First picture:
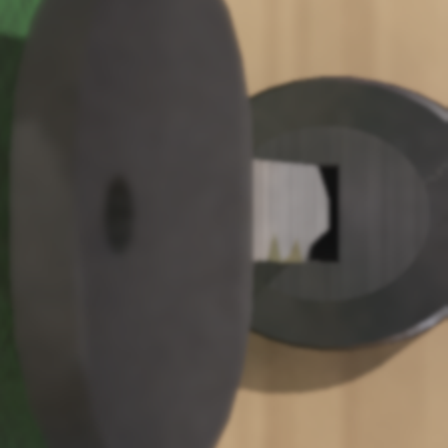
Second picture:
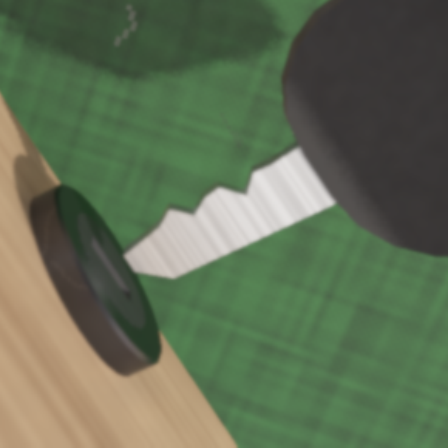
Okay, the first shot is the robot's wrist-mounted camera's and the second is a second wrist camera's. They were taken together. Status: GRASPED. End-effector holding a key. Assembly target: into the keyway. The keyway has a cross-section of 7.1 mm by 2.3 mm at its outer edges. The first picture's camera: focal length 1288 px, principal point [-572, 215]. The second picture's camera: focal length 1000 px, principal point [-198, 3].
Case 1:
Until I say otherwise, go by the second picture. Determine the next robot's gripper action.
It's lined up and straight, so slide it straight in.
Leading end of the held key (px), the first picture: [312, 214]
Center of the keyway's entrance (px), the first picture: [321, 213]
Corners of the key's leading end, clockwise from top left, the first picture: [297, 200], [327, 200], [327, 228], [297, 228]
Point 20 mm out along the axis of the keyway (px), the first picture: [237, 213]
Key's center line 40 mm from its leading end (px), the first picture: [104, 215]
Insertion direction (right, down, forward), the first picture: [0.73, 0.00, 0.68]
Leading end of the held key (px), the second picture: [129, 259]
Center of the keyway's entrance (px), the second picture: [110, 269]
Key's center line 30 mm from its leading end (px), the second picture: [418, 121]
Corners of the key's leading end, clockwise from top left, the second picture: [124, 247], [134, 263], [134, 271], [124, 255]
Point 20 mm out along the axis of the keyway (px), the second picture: [293, 182]
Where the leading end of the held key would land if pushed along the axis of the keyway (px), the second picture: [110, 268]
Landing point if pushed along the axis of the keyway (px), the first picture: [320, 214]
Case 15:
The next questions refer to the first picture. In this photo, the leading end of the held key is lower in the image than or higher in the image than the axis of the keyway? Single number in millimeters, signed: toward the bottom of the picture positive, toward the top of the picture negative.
0.0
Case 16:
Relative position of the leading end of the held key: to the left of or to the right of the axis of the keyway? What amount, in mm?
0.0 mm
